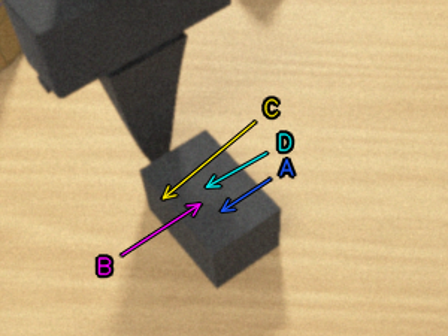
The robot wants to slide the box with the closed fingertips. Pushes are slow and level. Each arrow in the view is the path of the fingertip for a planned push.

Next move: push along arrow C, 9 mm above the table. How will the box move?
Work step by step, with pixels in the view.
The push goes from [255, 122] to [163, 198].
In the view, it goes mostly left.
The center of mass is at [211, 208]. Projected to the push's height, it's at [212, 219].
The push's line passes above the center of mass.
Pushing left, above the center of mass, turns it counterclockwise.
Answer: It slides, and turns counterclockwise by about 50° (seen from above).
